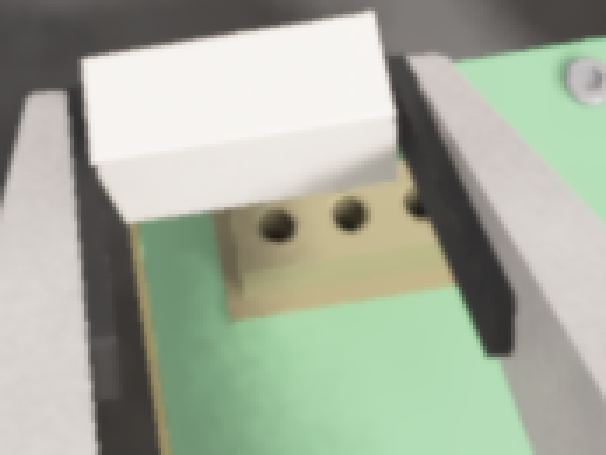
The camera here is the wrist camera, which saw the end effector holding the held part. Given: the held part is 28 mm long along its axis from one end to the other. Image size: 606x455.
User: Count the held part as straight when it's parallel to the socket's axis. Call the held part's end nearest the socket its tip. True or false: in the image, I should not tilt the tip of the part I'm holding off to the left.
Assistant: False
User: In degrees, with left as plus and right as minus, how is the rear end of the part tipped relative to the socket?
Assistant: +5°
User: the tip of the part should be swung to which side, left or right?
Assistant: left
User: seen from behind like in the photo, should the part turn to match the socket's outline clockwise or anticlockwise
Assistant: anticlockwise
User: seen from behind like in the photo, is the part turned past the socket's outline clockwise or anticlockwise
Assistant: clockwise
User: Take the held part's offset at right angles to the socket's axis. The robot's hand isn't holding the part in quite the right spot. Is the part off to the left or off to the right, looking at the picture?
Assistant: It's off to the left.
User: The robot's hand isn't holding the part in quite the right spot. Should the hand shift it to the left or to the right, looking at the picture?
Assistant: It should shift it to the right.
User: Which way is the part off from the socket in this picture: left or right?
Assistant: left
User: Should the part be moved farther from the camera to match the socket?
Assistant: Yes
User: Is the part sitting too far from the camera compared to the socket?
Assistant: No
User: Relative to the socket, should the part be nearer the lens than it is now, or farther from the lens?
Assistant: Farther
